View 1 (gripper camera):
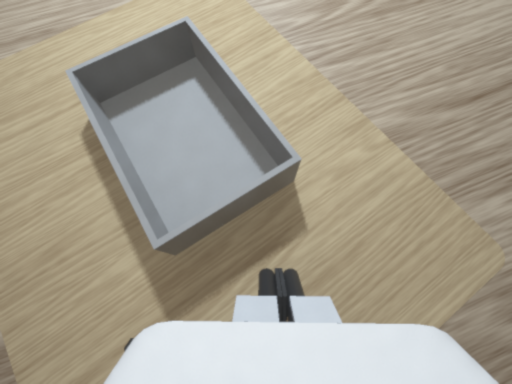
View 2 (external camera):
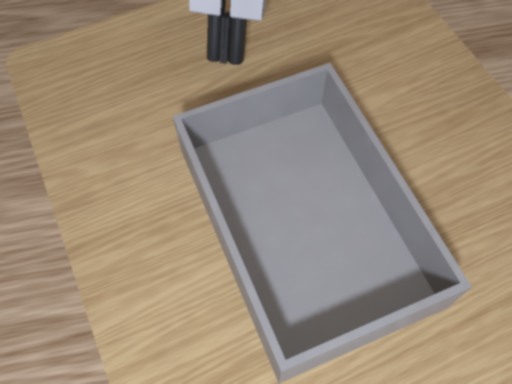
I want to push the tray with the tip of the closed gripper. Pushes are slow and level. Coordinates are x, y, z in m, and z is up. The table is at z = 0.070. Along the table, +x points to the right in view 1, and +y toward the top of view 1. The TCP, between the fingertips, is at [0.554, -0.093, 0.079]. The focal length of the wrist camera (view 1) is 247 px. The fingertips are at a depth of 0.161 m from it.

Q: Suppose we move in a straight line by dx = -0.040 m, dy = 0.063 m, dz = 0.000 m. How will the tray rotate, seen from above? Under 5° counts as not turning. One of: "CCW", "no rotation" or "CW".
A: no rotation

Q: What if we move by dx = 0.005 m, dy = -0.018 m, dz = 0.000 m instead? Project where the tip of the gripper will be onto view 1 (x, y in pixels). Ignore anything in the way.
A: [287, 309]
